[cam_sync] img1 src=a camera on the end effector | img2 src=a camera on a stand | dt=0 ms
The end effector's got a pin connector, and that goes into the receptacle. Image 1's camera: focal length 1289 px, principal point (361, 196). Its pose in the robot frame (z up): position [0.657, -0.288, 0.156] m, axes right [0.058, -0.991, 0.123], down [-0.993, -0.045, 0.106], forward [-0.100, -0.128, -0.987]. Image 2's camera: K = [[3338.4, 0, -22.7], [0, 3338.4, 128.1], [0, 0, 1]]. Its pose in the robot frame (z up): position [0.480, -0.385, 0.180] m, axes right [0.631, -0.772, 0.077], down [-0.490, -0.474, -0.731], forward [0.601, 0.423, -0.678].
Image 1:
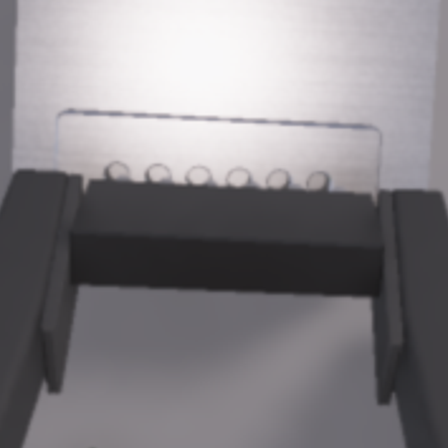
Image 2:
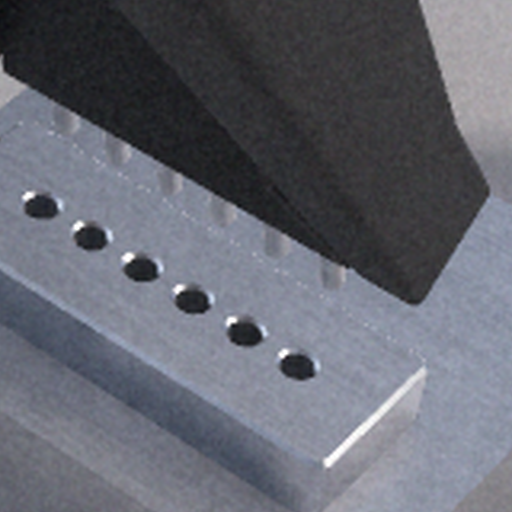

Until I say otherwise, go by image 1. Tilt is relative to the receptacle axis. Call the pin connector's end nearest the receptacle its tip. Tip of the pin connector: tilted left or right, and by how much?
Right by 2°
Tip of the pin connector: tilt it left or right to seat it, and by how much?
Left by 2°
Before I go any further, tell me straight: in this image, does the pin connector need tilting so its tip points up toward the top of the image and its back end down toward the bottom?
No
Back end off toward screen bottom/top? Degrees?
Toward screen bottom, 14°
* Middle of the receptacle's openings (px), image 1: (219, 179)
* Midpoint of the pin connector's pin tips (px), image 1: (231, 188)
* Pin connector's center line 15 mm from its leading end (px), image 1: (229, 234)
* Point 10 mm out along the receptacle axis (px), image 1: (220, 187)
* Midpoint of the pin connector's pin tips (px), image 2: (196, 200)
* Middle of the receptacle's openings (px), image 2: (167, 282)
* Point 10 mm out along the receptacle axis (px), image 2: (182, 191)
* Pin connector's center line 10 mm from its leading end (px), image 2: (190, 121)
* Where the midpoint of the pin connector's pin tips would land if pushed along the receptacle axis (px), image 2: (180, 291)
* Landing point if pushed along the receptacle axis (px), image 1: (230, 180)
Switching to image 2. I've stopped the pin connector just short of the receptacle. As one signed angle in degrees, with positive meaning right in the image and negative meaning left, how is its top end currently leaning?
-8°
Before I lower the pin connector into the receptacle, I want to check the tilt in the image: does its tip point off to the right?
Yes
